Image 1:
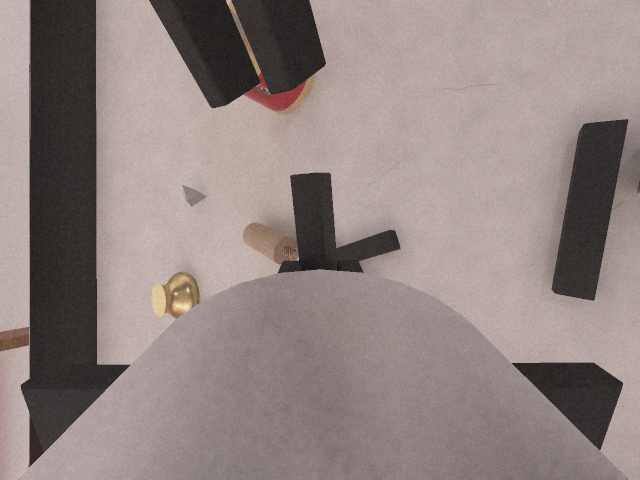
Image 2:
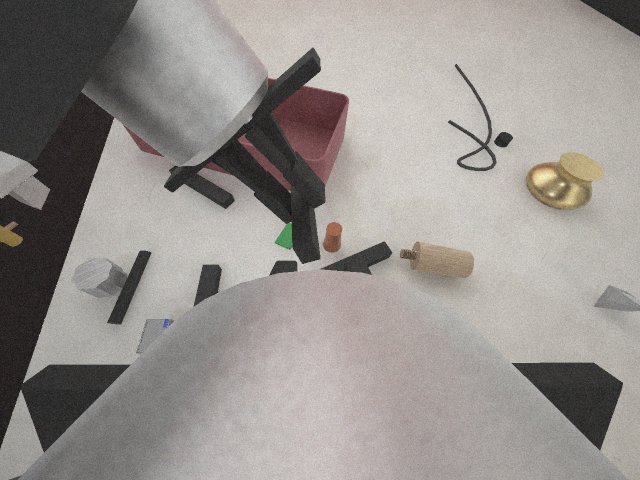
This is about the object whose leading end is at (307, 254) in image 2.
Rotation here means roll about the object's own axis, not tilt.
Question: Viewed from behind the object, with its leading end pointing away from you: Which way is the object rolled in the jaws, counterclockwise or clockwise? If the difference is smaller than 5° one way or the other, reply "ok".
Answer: Counterclockwise

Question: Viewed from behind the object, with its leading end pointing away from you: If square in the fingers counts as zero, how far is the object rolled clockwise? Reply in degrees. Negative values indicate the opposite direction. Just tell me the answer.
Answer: -18

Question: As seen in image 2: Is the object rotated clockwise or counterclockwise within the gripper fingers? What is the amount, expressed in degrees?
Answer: Clockwise, 18°

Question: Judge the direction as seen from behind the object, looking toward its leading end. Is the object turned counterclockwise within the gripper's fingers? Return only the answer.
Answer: Yes
